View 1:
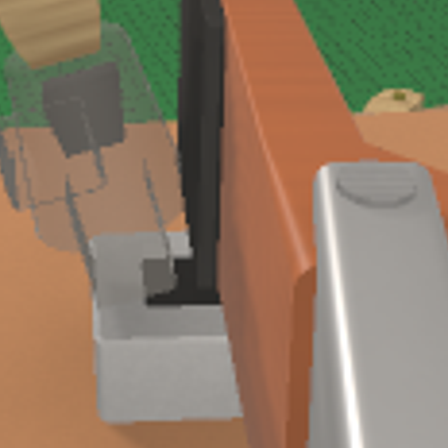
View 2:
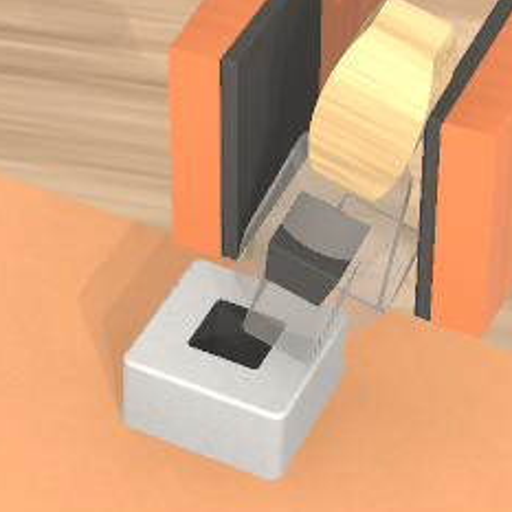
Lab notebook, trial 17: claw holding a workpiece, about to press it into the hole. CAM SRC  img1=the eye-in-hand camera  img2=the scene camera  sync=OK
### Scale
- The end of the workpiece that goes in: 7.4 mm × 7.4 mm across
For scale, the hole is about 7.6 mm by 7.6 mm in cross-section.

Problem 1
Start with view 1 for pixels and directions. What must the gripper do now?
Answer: Tilt the workpiece's rear end 14° right and 3° towards the camera, pivoting on its lower end. Shift the workpiece 4 mm right and 2 mm away from the camera. Then slide it straight in.
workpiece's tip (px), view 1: (135, 278)
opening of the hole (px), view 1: (183, 280)
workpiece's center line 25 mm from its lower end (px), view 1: (60, 33)
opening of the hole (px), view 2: (237, 333)
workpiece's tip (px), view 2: (289, 323)
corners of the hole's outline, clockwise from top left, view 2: (218, 297), (288, 322), (256, 371), (185, 344)
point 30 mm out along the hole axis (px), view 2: (253, 91)
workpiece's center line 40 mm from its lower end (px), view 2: (403, 46)
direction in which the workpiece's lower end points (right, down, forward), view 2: [-0.20, 0.72, 0.67]
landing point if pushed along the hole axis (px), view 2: (287, 337)
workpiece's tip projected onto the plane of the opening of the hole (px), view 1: (136, 295)
